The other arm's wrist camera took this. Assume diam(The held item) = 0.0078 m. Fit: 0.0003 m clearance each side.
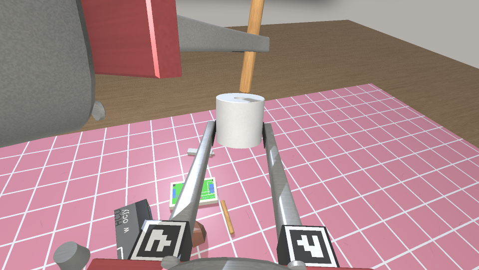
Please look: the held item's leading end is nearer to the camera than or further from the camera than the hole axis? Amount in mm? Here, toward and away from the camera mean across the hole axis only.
Unclear from this view: somewhere between 14 mm nearer and 2 mm further. I'd look again from closer, or from another side.

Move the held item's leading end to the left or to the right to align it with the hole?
left

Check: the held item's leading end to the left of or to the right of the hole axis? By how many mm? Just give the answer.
3 mm right

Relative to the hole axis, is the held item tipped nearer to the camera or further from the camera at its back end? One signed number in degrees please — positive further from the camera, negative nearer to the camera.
-3

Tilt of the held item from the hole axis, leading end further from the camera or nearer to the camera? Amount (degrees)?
3 deg further
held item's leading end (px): x=244, y=92
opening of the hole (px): x=239, y=98
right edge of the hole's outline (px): x=245, y=98
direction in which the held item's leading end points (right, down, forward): [-0.13, 0.90, 0.41]
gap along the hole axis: 4 mm
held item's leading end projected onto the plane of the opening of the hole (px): x=244, y=98
